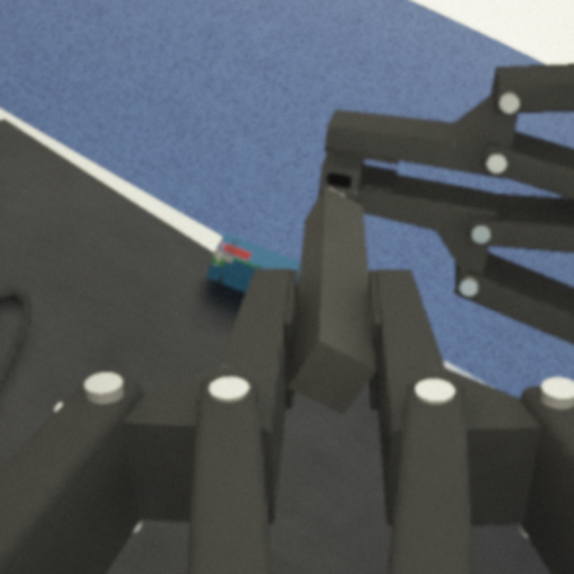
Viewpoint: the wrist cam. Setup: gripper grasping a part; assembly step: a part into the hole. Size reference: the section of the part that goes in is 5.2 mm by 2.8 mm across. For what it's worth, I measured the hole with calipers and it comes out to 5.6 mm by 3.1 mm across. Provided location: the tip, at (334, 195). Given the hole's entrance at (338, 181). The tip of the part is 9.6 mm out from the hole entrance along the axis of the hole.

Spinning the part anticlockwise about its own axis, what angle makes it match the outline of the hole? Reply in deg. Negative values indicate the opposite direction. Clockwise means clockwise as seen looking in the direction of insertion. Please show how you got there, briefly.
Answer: Across its tip, its midline runs from (323, 190) to (344, 201)
Matched to the hole, that would run from (322, 194) to (345, 197)
So it's rolled about 23° clockwise
=> 23
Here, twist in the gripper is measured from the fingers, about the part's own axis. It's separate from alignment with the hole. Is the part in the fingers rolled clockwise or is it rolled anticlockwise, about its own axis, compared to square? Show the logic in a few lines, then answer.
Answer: Across its tip, its midline runs from (323, 190) to (344, 201)
Square in the fingers, that would run from (322, 195) to (345, 195)
So it's rolled about 30° clockwise
=> Clockwise
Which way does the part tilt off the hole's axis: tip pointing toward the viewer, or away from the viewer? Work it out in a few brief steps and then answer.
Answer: If it were straight, the part would be seen about 23° from end-on
It's seen about 19° from end-on
Its back end leans 23 - 19 = 4° toward the viewer, so its tip points away from the viewer
=> Away
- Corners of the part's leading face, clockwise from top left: (327, 185), (347, 196), (340, 206), (320, 195)
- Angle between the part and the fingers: 0°
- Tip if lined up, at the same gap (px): (334, 196)
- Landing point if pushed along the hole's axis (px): (338, 180)
